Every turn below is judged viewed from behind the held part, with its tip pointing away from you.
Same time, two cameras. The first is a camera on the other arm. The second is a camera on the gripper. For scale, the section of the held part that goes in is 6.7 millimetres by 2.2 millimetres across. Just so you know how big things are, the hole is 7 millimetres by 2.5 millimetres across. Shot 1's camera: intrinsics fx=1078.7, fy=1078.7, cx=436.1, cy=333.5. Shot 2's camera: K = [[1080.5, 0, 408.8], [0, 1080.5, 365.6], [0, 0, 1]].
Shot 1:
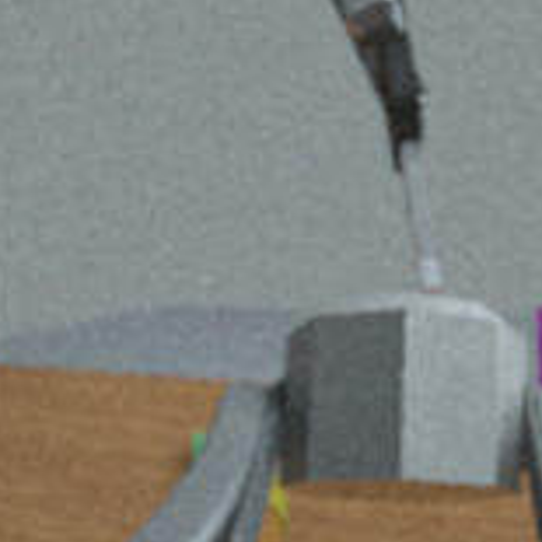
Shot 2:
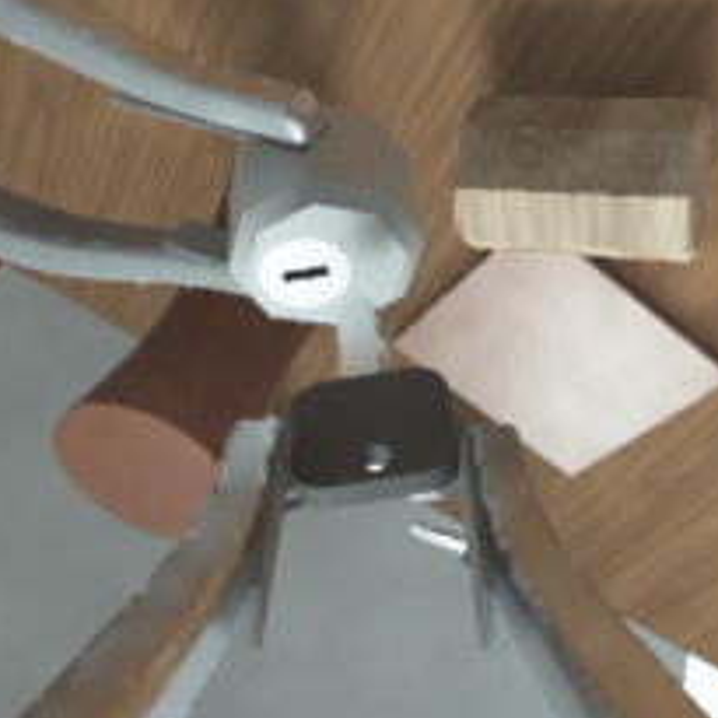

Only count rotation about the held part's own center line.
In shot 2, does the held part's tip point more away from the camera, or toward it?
away
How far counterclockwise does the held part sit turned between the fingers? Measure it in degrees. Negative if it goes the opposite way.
10
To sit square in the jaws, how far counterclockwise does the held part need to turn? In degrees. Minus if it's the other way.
-10
